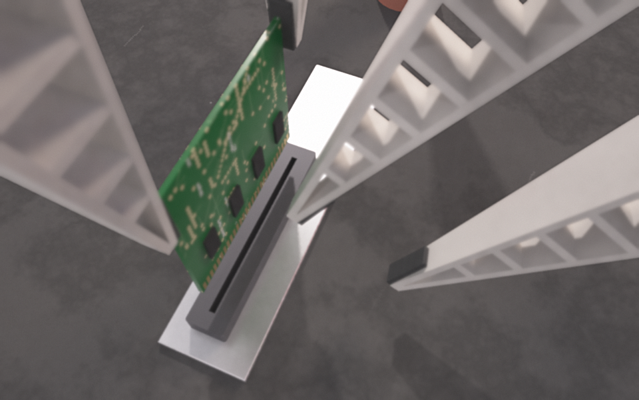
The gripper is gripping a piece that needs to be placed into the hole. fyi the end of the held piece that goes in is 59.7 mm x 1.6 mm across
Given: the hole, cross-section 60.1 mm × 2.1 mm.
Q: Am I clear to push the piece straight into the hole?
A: No. Move the piece 1.0 mm to the right and 3.1 mm toward the viewer. Then push it straight in.
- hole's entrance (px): (256, 228)
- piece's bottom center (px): (248, 207)
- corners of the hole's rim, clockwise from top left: (291, 157), (296, 159), (215, 312), (209, 309)
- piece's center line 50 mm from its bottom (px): (222, 102)
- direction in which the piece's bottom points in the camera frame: [0.00, 0.51, 0.86]
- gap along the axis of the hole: 8.9 mm
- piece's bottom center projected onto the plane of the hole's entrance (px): (251, 221)
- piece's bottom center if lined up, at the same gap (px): (253, 215)
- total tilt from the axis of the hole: 0 degrees
